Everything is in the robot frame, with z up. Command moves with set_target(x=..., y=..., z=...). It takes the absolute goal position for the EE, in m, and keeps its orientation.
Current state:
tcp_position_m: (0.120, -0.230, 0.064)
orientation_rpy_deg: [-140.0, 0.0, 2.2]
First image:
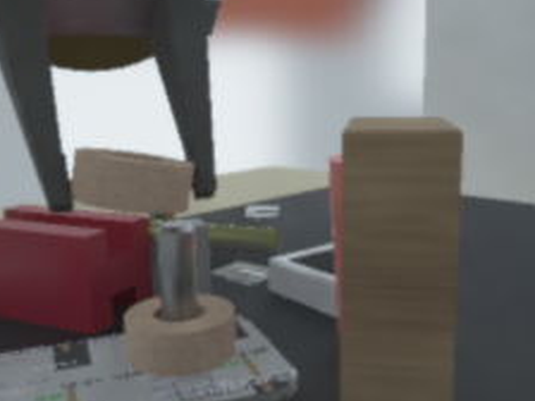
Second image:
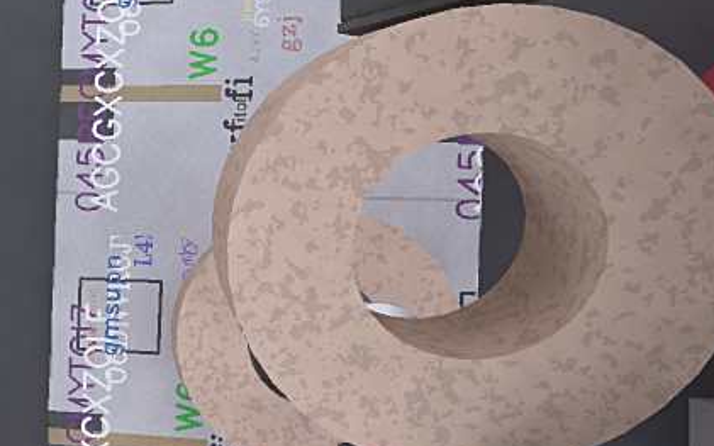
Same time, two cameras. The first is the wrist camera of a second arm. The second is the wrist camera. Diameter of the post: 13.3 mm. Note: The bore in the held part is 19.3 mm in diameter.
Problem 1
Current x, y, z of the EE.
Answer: (0.120, -0.230, 0.064)
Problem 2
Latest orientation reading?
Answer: [-140.0, 0.0, 2.2]
